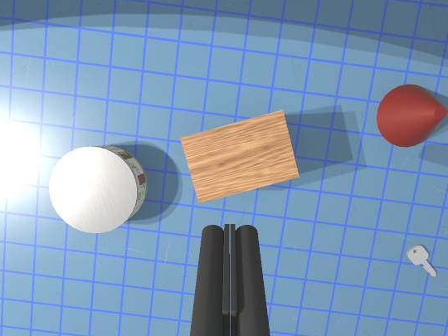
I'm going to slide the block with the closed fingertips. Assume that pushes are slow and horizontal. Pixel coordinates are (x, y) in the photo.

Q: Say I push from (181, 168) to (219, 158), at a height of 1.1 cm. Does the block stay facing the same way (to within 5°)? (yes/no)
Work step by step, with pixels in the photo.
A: In the photo, it goes mostly right.
The center of mass is at (238, 155).
The push's line passes through the center of mass.
Pushing right, through the center of mass, slides it with almost no turn.
Answer: yes
